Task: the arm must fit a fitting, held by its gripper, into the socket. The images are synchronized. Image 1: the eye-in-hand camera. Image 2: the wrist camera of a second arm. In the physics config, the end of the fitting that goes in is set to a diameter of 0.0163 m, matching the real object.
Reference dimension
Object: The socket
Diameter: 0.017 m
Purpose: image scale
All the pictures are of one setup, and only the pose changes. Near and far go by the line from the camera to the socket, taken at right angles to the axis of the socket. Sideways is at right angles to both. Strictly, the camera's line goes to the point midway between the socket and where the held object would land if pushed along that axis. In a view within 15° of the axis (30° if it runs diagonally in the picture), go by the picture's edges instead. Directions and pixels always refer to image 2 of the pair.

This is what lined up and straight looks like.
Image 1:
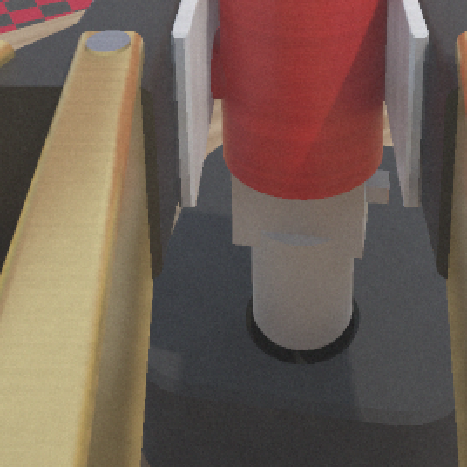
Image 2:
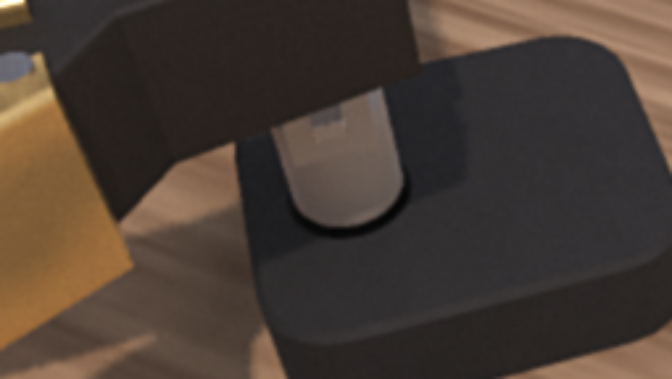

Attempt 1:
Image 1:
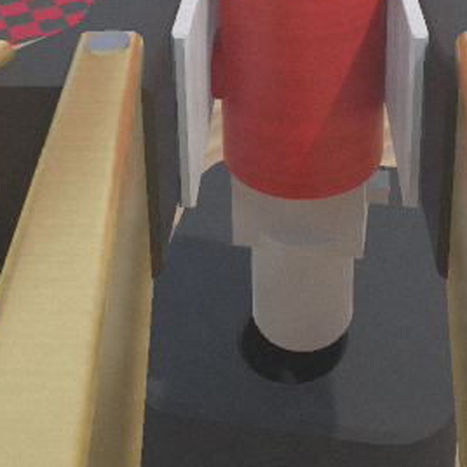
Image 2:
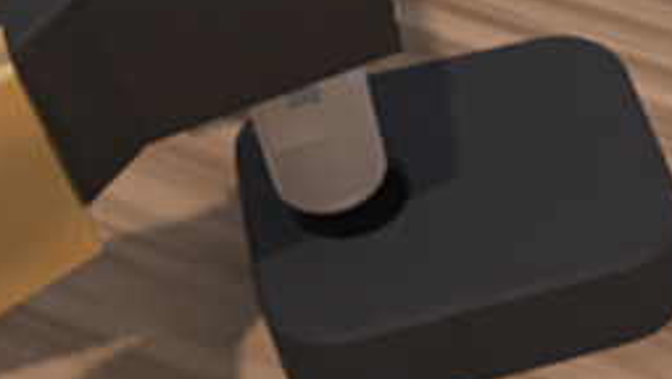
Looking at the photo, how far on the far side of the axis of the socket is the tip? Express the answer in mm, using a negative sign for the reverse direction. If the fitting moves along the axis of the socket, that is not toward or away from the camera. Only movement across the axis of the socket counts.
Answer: -2
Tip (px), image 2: (331, 174)
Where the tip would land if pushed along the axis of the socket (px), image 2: (340, 205)

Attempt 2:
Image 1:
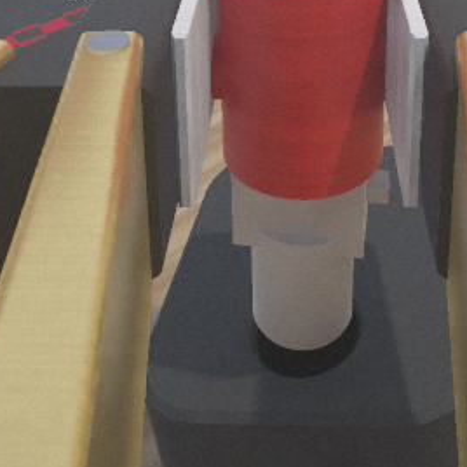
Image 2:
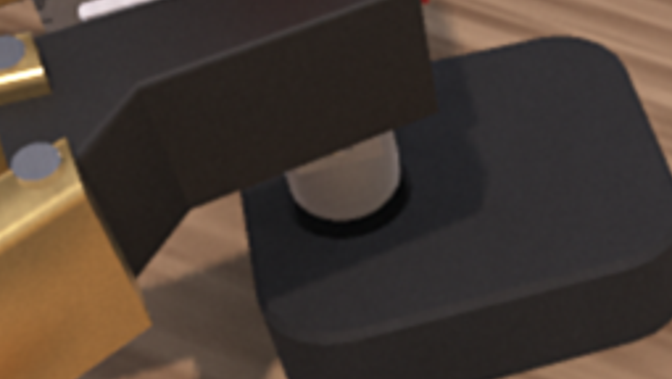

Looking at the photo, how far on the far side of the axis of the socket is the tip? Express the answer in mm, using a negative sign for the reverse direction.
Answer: 0
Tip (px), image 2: (345, 177)
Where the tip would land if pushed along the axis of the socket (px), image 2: (350, 193)

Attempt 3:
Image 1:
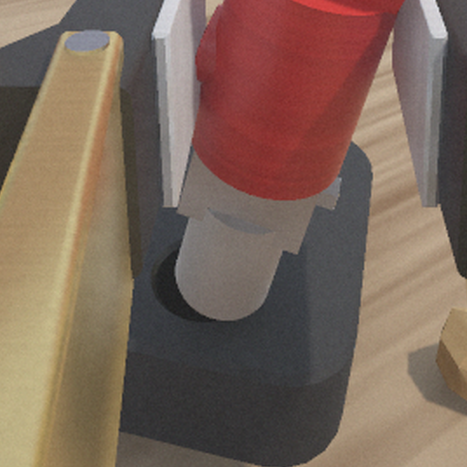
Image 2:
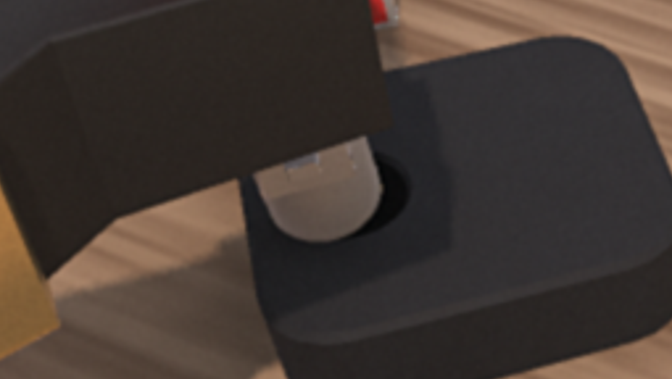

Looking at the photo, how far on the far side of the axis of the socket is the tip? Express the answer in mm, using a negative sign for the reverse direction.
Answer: -3
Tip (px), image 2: (326, 197)
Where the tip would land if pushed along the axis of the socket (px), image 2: (331, 215)

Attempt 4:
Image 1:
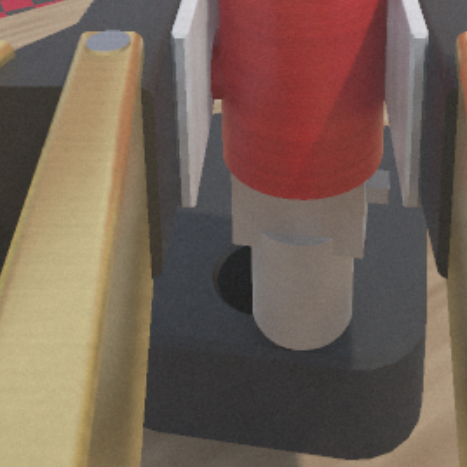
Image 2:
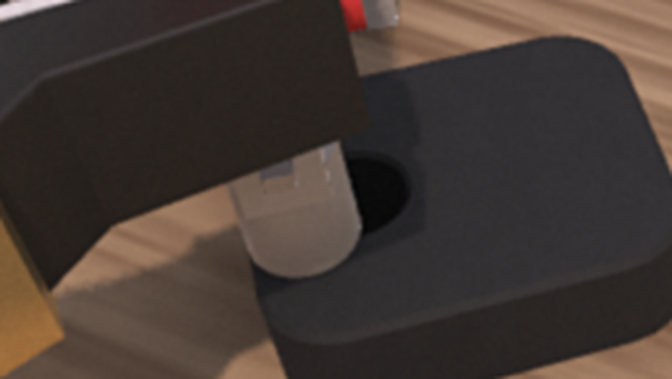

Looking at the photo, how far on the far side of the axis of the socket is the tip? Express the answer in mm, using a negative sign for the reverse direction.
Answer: -7
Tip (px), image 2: (305, 237)
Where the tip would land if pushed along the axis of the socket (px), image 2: (306, 240)
